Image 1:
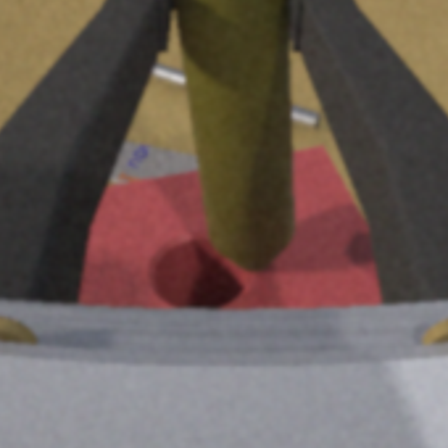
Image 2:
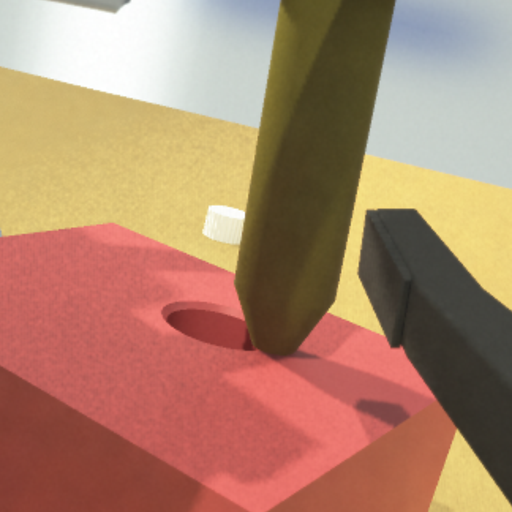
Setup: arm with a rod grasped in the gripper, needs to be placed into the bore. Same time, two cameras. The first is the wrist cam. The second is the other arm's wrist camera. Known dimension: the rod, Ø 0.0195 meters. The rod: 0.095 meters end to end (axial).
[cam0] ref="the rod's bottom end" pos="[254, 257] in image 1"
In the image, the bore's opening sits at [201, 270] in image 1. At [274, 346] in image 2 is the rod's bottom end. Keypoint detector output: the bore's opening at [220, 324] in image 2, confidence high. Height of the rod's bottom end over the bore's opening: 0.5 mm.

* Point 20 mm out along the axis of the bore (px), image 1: [197, 212]
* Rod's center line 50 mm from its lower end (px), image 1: [240, 100]
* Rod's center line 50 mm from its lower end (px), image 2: [321, 89]
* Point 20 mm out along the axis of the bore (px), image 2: [243, 231]
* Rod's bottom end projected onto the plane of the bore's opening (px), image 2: [273, 348]
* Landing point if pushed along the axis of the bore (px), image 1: [254, 259]
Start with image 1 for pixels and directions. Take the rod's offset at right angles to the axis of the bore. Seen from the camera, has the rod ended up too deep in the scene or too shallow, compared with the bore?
Too deep
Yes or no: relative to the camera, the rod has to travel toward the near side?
Yes
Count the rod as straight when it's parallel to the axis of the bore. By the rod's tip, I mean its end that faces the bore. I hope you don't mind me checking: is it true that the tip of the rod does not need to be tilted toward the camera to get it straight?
No
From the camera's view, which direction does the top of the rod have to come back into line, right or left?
Right
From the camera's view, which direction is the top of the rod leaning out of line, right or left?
Left
